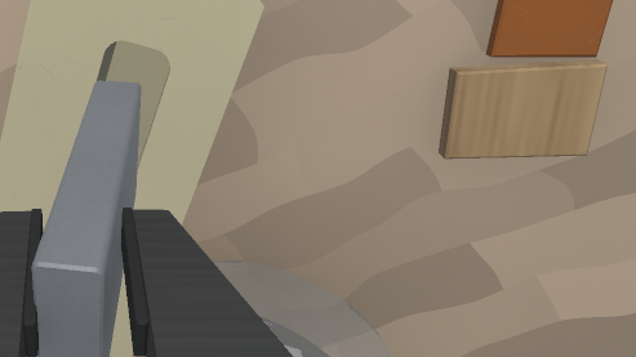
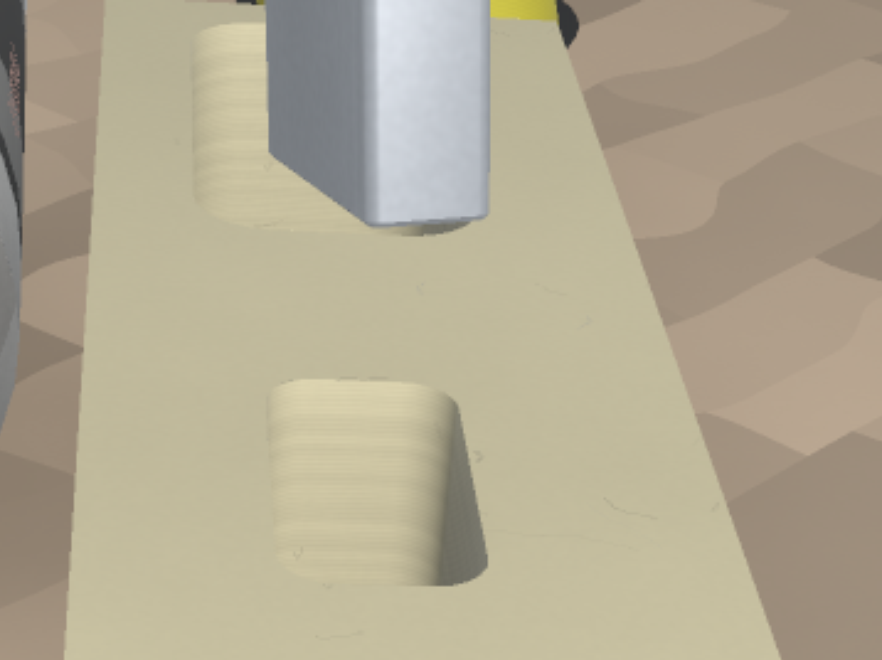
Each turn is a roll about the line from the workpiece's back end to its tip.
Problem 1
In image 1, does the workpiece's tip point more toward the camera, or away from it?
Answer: Away
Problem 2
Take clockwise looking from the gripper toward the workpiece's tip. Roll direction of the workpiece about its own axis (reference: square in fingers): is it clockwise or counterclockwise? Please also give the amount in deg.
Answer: 0°
